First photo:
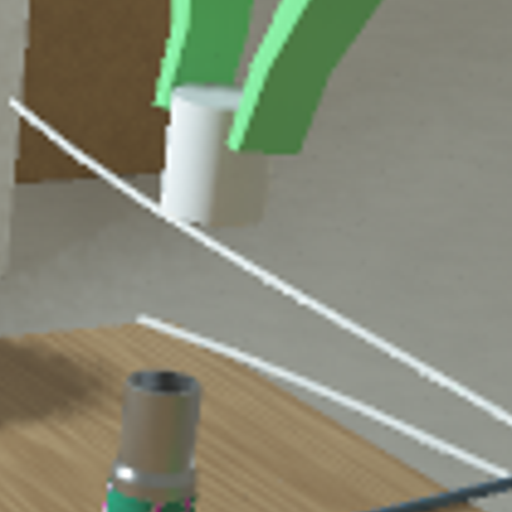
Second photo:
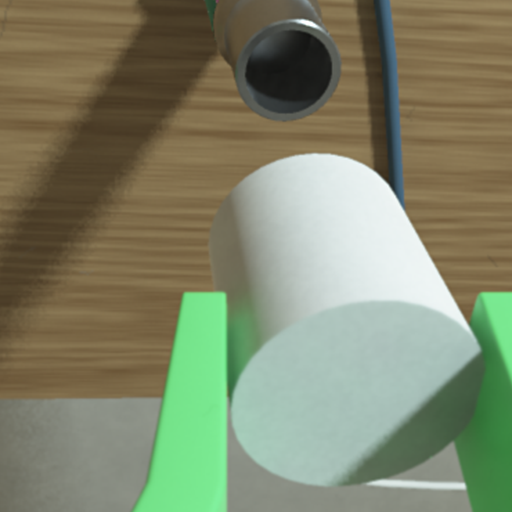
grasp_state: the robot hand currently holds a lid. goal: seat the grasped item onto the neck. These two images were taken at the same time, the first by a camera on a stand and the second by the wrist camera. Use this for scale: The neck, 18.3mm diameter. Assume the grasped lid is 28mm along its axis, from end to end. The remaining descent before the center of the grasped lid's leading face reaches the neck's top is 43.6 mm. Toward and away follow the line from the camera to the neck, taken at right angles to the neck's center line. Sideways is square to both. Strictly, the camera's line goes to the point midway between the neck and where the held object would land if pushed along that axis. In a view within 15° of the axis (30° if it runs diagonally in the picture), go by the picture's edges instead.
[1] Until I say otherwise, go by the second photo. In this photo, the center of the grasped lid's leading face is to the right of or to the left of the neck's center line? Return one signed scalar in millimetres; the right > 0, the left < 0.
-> -6.4

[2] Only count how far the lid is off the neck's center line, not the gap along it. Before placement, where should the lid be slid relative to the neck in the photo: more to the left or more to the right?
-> It should be slid more to the right.

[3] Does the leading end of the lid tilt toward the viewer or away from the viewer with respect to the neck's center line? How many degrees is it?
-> 0°

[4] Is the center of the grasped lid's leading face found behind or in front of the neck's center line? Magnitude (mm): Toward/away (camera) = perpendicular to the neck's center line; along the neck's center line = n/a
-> Behind, 2.4 mm

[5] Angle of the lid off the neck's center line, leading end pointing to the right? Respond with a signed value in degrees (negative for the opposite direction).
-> 0
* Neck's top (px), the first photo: (164, 381)
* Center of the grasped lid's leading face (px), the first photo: (213, 211)
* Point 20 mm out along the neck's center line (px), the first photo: (173, 302)
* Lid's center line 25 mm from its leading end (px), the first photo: (225, 107)
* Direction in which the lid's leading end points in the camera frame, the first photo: [-0.05, 0.92, 0.39]
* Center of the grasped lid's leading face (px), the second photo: (305, 239)
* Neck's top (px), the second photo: (288, 73)
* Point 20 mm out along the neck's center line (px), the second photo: (311, 123)
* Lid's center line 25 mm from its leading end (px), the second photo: (352, 382)
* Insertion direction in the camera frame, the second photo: [-0.10, -0.54, 0.84]
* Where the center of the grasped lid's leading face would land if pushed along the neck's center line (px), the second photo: (258, 99)
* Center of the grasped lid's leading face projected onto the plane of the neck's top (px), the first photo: (192, 386)

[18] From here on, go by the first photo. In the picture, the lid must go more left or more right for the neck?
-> More left

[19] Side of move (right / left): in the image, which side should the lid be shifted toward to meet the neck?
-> Left
